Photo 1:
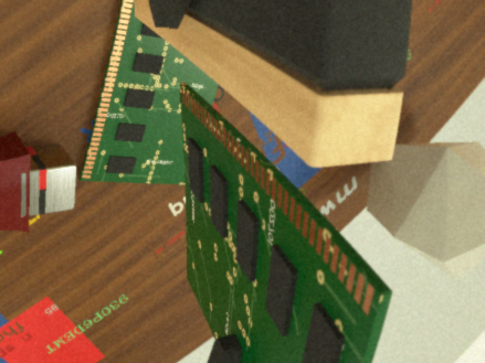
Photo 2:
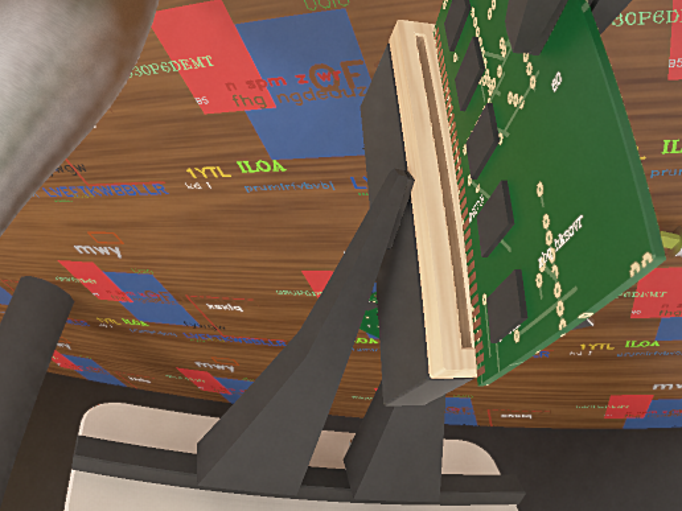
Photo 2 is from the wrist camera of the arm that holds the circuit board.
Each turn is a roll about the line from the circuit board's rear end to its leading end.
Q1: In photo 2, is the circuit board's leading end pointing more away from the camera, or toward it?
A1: away

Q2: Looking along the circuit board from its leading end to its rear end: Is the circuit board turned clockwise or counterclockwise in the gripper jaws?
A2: counterclockwise
